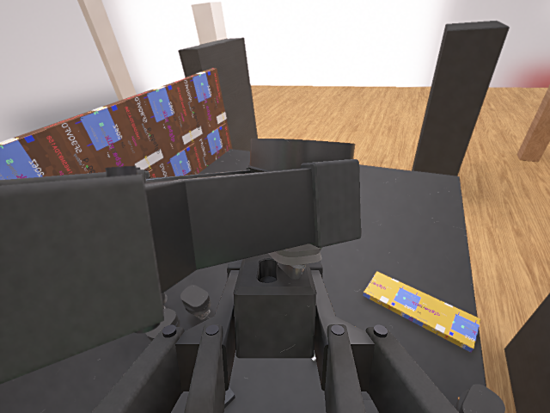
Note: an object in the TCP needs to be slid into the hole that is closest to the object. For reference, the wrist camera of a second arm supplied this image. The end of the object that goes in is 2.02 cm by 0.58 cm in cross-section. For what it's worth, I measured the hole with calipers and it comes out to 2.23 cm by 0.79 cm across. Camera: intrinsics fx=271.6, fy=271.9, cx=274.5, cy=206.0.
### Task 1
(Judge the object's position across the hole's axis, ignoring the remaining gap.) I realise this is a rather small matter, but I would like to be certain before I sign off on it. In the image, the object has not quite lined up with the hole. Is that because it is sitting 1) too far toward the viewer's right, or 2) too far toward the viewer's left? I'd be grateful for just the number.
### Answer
1

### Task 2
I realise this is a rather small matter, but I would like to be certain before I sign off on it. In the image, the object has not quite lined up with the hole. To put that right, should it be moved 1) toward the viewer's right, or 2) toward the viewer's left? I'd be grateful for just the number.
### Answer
2

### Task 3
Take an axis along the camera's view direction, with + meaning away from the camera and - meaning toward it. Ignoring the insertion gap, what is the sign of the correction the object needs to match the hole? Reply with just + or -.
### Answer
+

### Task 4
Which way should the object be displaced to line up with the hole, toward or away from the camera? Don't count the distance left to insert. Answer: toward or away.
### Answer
away

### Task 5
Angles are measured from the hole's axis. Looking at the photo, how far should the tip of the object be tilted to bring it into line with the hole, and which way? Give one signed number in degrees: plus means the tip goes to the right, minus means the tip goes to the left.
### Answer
3°

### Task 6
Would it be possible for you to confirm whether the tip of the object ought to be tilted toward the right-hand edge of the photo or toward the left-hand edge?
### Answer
It ought to be tilted toward the right-hand edge.

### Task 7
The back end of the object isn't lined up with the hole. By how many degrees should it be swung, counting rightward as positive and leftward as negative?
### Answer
-3°

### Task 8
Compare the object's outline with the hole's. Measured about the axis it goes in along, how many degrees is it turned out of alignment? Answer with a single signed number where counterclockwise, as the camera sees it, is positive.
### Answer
+24 degrees

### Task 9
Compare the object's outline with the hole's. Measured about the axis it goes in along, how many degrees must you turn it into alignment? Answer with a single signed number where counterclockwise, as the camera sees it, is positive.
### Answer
-24 degrees
